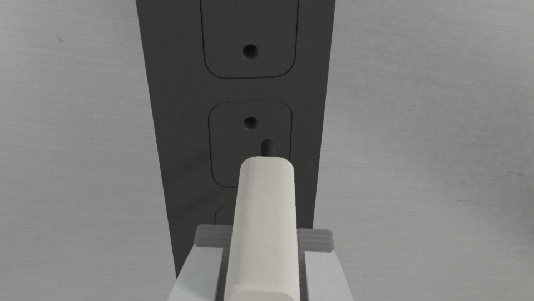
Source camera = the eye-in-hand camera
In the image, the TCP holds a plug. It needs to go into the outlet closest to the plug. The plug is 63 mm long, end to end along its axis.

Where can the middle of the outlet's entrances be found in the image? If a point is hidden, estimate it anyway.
(250, 146)

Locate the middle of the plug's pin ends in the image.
(267, 167)

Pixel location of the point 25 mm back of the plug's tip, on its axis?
(265, 218)

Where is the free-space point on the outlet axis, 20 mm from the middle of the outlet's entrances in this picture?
(255, 179)

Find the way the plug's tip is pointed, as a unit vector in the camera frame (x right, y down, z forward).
[0.02, -0.55, 0.83]

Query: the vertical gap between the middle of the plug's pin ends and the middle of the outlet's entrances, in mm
13.8

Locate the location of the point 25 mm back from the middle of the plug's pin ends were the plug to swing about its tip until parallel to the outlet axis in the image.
(276, 218)

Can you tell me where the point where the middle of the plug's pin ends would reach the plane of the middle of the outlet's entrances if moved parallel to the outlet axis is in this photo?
(262, 145)

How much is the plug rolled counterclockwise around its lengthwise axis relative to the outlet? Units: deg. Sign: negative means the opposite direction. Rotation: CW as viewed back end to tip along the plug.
-1

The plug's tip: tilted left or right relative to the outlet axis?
right

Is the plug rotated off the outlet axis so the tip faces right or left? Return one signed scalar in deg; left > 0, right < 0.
-8

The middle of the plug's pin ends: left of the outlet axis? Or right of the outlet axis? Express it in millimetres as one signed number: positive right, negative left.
4.4

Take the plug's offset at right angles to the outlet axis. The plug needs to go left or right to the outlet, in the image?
Left
